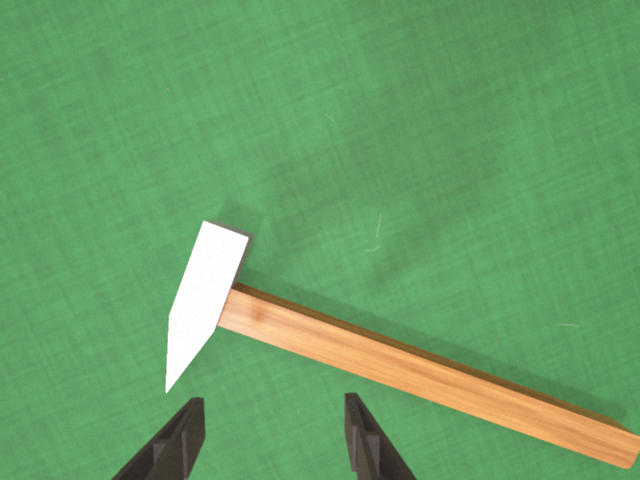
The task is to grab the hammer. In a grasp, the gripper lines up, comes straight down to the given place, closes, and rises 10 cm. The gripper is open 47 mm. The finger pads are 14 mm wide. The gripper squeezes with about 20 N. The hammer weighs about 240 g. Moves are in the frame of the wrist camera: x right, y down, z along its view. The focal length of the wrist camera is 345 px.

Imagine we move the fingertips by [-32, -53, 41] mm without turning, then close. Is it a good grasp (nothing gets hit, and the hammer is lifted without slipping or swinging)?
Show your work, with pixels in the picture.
Open fingertips: [165, 253] and [269, 252]
Their height above the table: 15 mm
Way in: clear.
The fingers overlap it by 6 mm from their tips.
Width at the pads: 26 mm
Once gripped, the pads press on it head-on.
Weight: about 240 g
Center of mass: [245, 305], 28 mm horizontally from the middle of where it's gripped
The pads can hold that.
Answer: Yes

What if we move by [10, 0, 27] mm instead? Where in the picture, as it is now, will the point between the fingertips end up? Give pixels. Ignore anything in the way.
[307, 381]

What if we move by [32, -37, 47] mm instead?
[355, 287]
